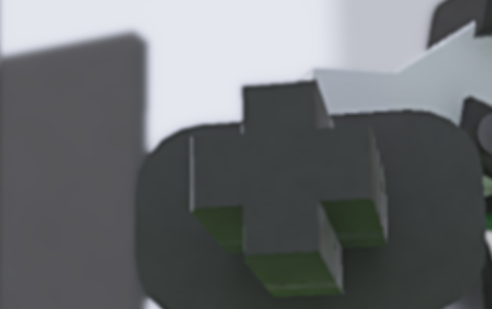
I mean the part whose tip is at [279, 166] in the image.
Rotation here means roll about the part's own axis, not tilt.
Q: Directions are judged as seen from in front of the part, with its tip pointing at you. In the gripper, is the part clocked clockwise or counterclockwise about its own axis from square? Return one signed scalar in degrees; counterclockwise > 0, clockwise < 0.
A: +12
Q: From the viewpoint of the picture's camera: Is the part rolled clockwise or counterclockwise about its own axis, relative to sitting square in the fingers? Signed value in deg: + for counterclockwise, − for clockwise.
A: +12
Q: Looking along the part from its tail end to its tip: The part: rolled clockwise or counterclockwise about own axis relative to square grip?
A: clockwise
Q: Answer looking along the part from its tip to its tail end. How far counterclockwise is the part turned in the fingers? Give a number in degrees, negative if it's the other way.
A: +12
